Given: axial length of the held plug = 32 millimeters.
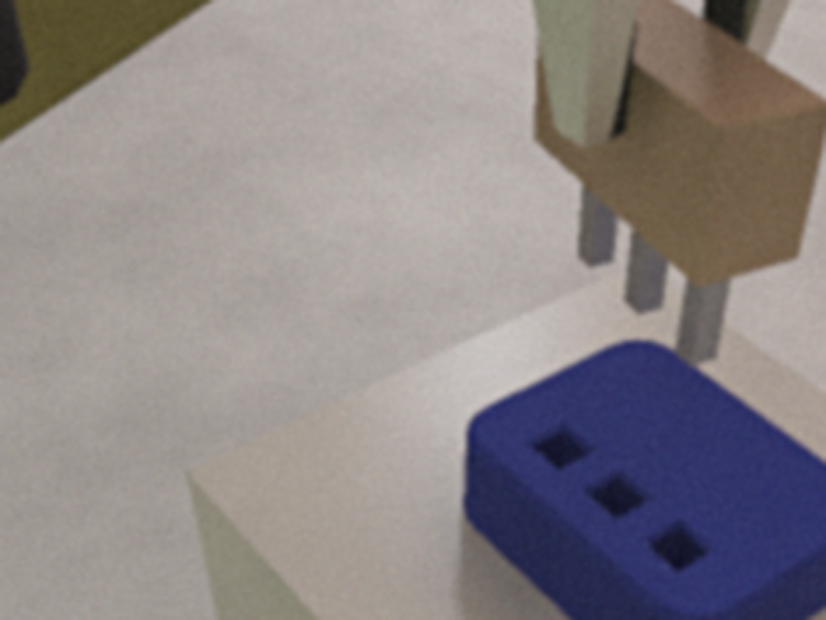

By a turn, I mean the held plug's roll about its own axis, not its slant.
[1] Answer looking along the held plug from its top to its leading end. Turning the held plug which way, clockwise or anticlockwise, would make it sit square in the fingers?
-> anticlockwise
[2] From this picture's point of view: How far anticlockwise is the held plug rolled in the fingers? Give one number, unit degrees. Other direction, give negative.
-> -12
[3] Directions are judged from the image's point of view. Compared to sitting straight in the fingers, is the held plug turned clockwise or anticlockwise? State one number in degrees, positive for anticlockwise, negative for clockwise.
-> -12
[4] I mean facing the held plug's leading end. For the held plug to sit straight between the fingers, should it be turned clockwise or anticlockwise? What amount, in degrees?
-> clockwise, 12 degrees
